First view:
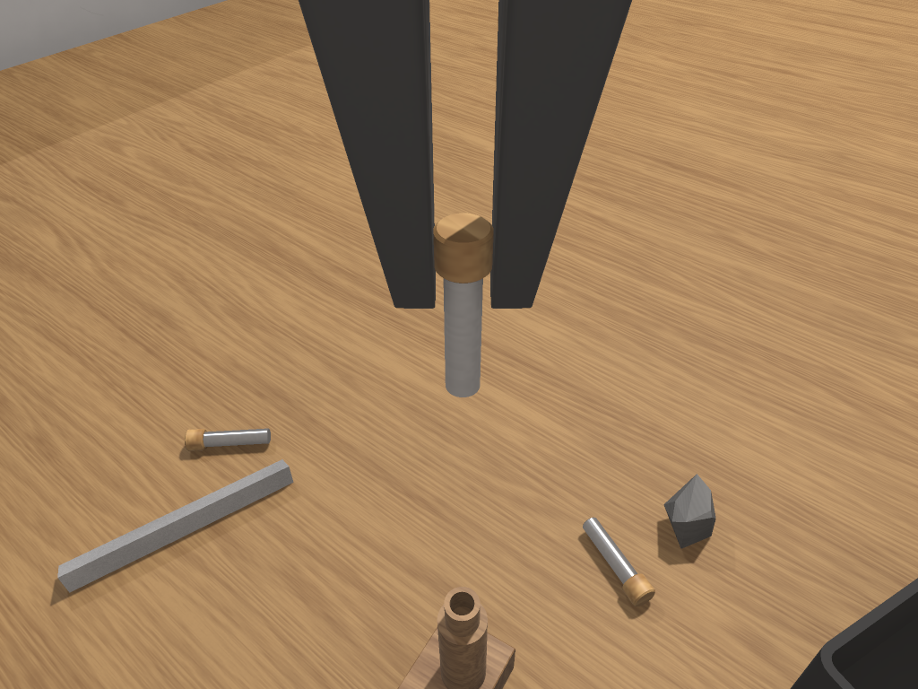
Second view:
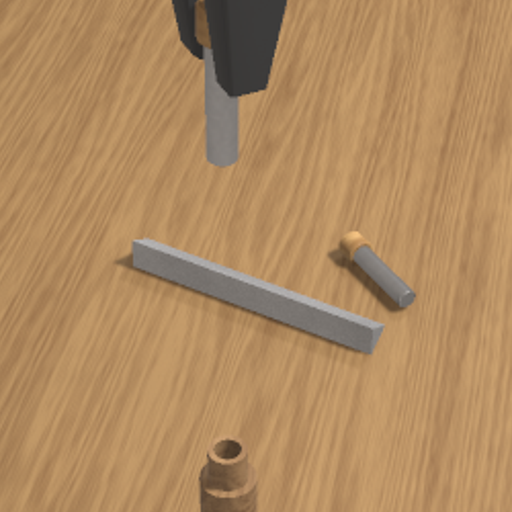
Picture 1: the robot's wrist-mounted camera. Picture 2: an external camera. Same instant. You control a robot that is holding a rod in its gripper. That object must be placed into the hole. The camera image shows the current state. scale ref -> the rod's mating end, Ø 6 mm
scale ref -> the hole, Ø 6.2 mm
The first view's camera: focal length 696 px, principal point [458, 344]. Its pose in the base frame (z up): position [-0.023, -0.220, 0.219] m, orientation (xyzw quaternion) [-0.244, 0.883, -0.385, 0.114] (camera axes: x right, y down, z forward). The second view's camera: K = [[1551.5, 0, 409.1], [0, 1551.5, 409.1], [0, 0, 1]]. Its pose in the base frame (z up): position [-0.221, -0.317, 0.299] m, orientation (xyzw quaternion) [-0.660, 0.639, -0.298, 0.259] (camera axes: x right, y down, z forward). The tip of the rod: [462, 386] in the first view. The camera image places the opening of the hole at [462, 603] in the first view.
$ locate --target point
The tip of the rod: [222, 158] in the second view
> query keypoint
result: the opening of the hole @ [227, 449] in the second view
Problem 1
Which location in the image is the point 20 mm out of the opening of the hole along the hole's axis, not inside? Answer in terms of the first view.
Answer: [461, 561]

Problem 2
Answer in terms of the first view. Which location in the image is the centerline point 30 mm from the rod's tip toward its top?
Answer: [463, 240]

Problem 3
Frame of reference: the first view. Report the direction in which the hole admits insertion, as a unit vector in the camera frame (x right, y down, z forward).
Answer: [0.01, 0.74, 0.68]

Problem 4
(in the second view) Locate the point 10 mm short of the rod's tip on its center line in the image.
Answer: [221, 112]

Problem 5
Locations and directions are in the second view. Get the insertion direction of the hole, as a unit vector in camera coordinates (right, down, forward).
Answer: [-0.06, 0.72, 0.69]

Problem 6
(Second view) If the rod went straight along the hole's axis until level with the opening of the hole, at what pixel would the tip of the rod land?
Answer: [229, 451]

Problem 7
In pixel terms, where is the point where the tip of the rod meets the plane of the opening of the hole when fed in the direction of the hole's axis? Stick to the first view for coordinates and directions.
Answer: [465, 603]

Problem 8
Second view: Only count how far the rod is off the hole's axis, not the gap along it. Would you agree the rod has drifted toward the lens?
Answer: Yes

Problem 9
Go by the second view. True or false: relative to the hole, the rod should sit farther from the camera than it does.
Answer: True
